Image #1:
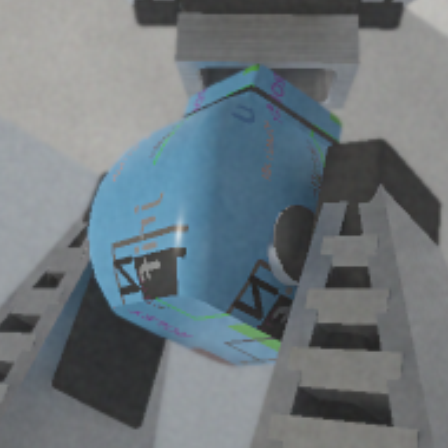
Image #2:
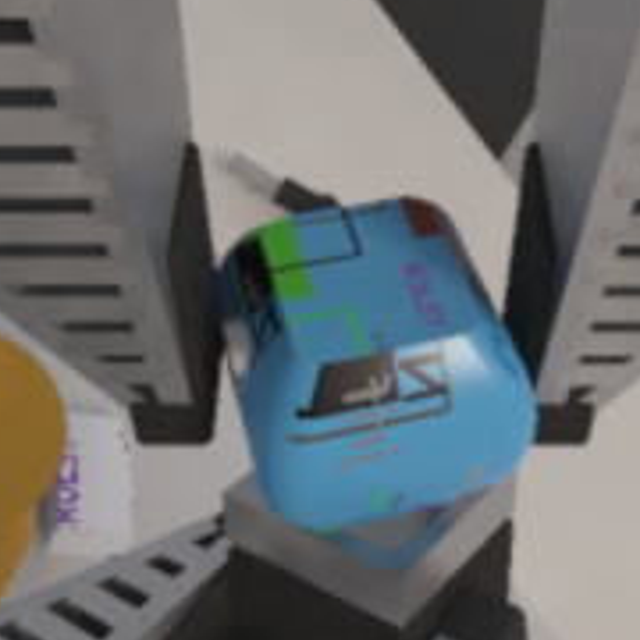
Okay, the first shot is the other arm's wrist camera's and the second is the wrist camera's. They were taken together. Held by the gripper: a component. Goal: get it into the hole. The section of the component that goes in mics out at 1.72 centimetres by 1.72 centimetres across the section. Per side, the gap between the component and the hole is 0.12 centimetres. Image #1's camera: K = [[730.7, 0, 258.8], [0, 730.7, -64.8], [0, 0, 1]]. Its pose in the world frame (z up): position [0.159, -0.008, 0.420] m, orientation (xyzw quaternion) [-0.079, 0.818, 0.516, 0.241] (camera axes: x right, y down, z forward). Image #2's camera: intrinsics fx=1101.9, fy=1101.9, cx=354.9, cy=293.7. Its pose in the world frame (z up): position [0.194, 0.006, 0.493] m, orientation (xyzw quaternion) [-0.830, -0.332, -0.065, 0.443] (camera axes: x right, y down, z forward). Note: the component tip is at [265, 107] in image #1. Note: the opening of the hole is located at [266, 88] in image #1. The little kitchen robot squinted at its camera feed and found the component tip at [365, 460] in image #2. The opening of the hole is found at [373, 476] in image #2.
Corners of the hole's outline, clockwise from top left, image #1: [198, 67], [336, 69], [326, 105], [207, 103]
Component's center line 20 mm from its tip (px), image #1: [232, 239]
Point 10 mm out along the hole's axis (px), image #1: [266, 154]
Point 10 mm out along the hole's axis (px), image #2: [373, 406]
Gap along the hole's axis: 0.003 m
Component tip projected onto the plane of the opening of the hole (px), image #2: [365, 484]
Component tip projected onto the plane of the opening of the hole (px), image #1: [265, 84]
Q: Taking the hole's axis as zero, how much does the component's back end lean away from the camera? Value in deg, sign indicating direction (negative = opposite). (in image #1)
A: -17
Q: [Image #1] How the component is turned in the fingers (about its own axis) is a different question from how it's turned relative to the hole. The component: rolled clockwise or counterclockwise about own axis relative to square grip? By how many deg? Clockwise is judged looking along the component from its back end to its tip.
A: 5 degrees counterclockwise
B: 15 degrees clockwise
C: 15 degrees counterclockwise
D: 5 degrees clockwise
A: C
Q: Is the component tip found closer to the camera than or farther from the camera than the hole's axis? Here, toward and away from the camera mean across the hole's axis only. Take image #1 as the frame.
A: Closer
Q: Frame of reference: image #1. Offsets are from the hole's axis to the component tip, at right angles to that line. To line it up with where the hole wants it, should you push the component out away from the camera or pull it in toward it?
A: Push out
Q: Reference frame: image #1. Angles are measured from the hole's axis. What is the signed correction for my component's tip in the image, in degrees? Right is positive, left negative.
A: -12°
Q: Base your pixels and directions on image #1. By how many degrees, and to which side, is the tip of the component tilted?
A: 12° to the right
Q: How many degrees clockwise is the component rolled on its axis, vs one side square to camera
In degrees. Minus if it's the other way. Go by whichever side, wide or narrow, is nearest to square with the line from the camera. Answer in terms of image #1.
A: 34
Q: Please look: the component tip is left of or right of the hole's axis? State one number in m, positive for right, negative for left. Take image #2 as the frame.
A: -0.001
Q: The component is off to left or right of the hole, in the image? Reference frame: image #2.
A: Left
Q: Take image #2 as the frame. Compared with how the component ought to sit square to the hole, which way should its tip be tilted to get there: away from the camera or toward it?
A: Toward it
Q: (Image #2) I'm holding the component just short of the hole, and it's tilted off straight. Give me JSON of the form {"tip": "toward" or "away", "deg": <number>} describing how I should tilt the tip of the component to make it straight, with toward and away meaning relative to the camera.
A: {"tip": "toward", "deg": 20}
